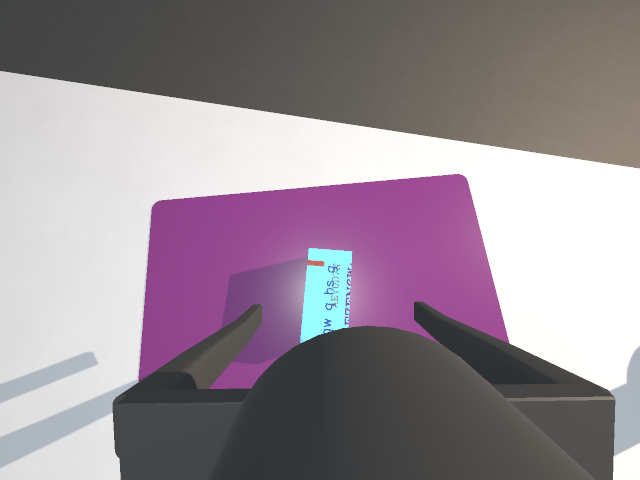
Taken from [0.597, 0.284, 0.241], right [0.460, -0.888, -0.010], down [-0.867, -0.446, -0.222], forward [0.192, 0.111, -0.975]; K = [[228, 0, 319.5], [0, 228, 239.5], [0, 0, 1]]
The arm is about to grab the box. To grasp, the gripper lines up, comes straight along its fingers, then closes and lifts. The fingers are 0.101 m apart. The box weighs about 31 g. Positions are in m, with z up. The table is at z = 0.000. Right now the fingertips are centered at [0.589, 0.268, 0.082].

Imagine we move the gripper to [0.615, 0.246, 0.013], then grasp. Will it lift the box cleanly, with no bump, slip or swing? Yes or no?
No

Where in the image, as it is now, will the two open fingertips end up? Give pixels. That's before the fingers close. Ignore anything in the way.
[313, 293] and [417, 291]
